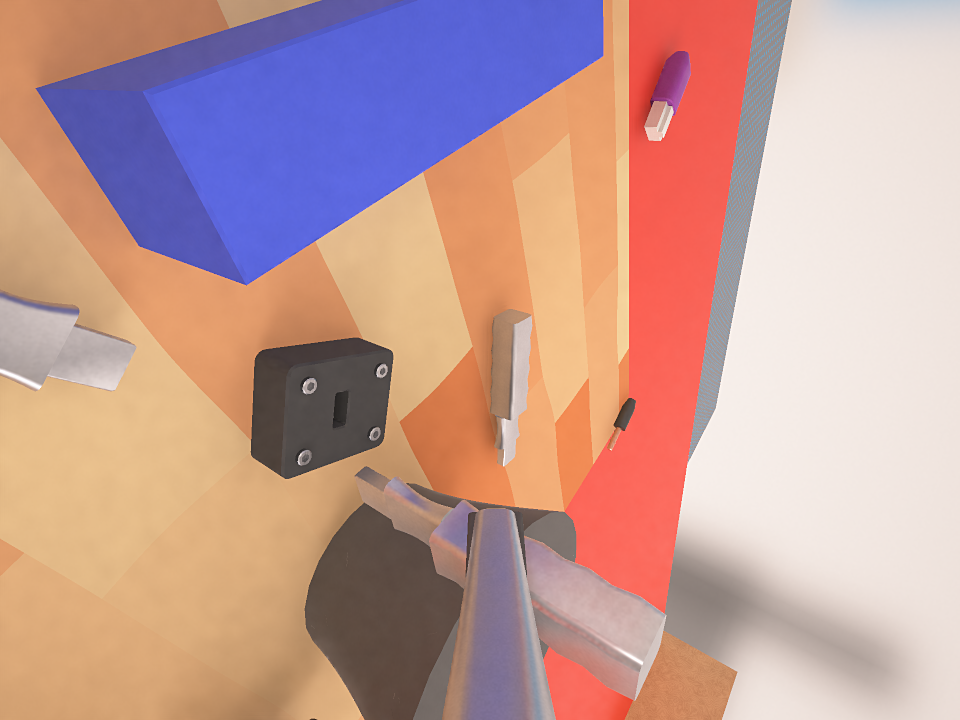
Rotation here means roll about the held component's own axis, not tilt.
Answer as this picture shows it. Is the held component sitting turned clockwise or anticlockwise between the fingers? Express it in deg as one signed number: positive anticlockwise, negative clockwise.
+6.7
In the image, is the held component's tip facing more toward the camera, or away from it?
Away
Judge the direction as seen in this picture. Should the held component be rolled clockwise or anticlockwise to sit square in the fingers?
Clockwise
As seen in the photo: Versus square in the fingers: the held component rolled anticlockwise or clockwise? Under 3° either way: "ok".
Anticlockwise
